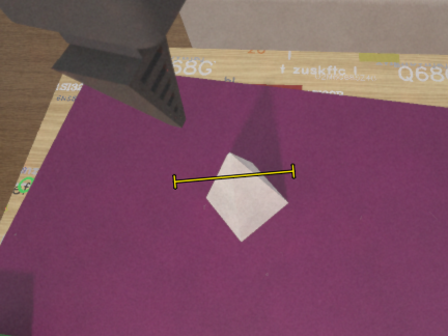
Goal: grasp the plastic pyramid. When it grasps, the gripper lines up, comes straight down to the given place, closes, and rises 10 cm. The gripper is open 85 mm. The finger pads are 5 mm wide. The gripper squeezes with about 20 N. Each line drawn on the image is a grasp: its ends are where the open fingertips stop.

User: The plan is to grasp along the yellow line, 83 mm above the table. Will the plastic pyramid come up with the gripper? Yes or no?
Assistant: No
